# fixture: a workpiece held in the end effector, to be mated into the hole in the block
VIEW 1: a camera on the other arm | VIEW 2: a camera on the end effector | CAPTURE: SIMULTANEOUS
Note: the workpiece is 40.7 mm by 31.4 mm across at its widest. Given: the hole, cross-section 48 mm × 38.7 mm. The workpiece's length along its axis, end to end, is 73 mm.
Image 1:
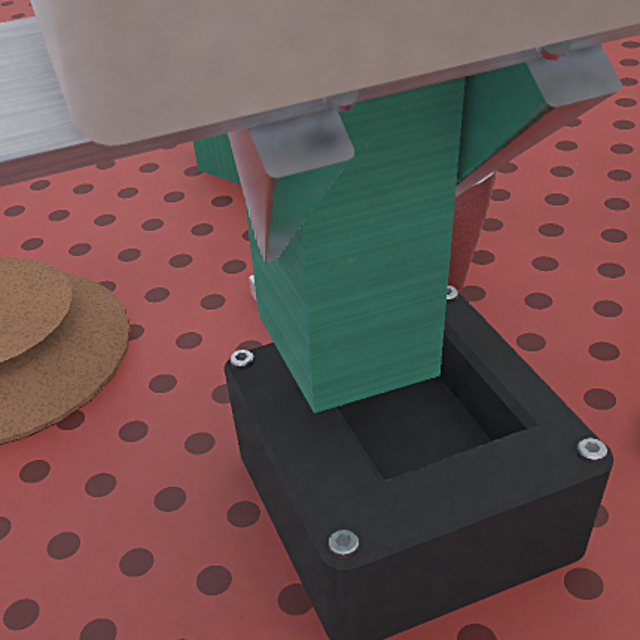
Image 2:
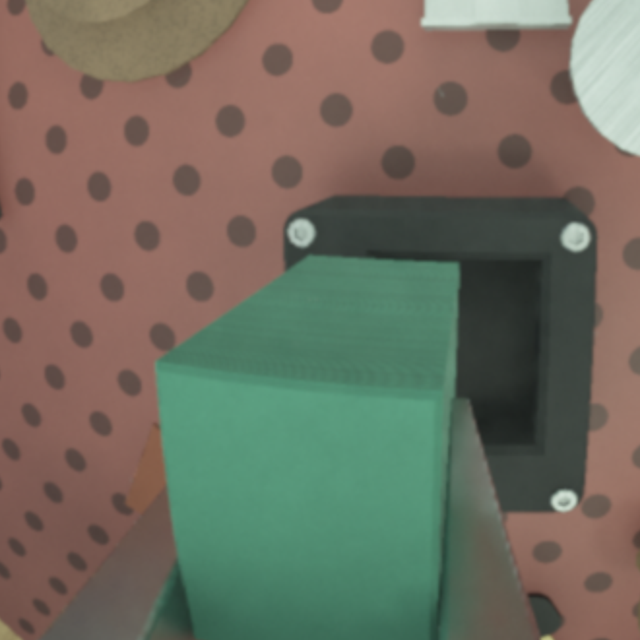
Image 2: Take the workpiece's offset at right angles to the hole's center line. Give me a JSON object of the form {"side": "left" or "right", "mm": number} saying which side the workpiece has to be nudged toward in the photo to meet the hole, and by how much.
{"side": "right", "mm": 16.6}

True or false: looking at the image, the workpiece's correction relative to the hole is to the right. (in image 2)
True

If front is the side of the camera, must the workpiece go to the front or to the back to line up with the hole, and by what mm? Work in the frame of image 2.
To the back, 2.0 mm.

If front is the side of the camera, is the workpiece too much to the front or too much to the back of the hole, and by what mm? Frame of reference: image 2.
Too much to the front, 2.0 mm.

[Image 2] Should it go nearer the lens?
No

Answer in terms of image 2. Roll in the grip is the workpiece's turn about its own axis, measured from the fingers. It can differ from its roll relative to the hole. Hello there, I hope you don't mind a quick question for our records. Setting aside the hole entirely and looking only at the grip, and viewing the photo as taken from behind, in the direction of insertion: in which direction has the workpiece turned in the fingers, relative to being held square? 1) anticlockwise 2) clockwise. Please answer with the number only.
2

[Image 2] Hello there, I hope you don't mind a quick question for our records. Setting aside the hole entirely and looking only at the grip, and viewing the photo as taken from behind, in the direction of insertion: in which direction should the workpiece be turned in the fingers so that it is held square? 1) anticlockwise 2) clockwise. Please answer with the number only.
1

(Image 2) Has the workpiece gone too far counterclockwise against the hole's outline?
No
